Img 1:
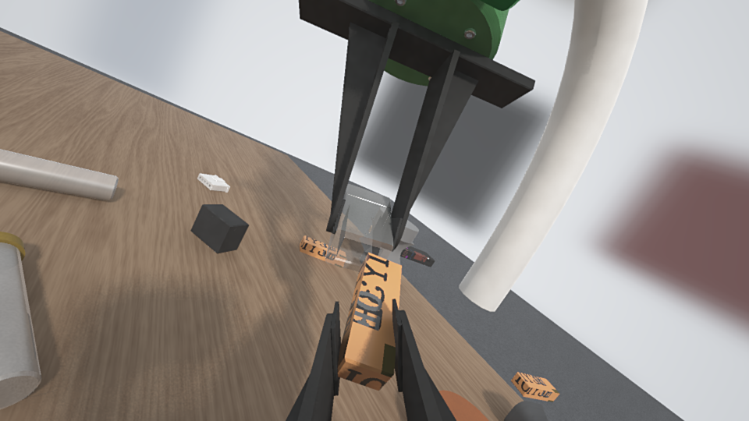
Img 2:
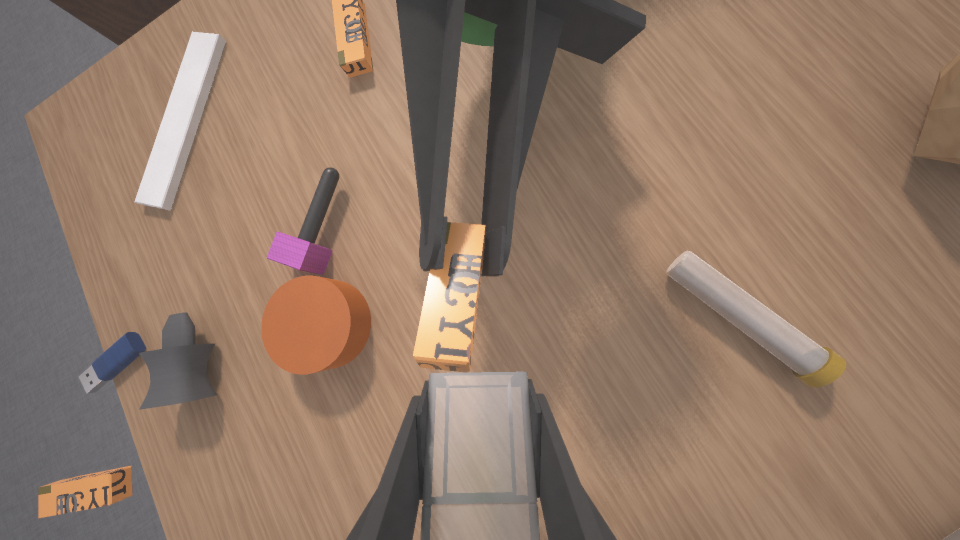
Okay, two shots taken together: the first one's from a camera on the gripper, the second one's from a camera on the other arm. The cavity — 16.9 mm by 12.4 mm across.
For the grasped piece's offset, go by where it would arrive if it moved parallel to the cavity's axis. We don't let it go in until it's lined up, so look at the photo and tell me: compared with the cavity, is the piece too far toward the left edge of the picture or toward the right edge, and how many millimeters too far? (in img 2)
Toward the left edge, 10.2 mm
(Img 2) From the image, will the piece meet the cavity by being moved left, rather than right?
No
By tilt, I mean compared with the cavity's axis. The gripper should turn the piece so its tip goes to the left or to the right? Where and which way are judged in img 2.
So the tip goes to the right.
